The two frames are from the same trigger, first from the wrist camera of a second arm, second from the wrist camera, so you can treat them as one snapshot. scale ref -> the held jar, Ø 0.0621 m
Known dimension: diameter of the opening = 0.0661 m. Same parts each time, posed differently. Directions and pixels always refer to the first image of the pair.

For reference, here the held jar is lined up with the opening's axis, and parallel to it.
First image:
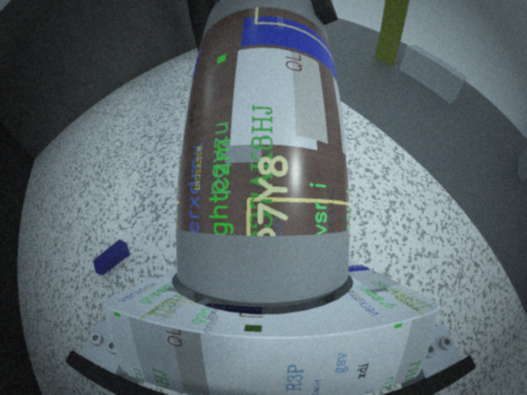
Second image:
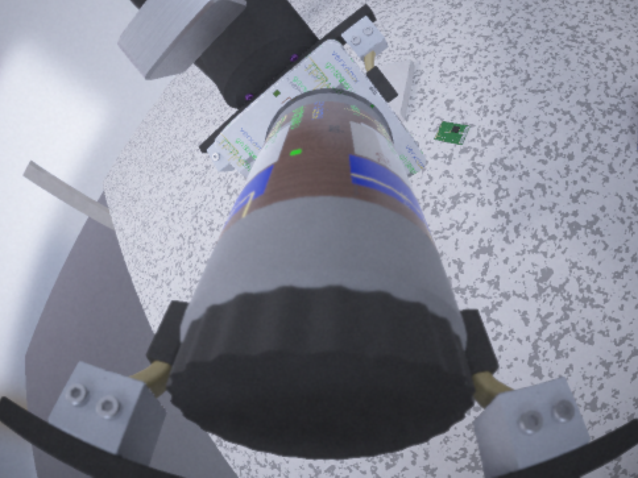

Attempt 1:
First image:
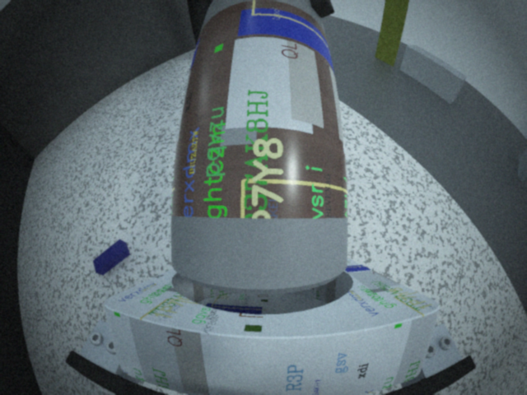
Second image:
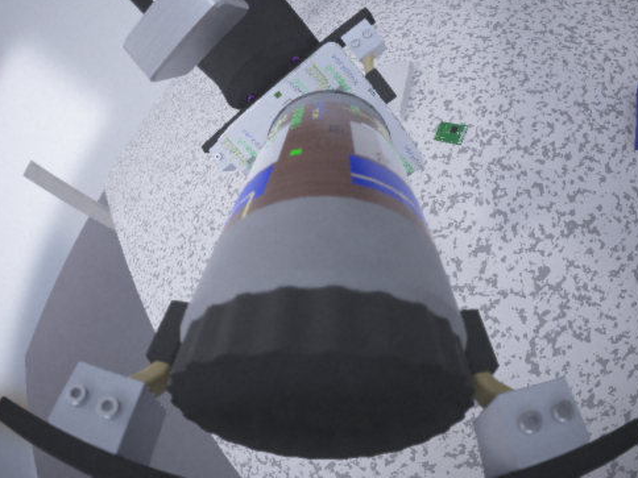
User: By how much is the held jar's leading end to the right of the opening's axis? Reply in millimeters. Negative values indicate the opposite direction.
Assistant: -1
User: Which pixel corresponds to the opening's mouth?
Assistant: (262, 276)
